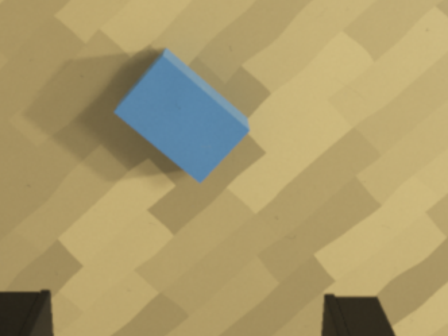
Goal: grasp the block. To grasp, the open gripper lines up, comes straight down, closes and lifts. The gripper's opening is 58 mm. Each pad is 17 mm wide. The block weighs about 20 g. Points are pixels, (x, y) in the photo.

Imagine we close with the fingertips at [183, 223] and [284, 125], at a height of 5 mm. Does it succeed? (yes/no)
no
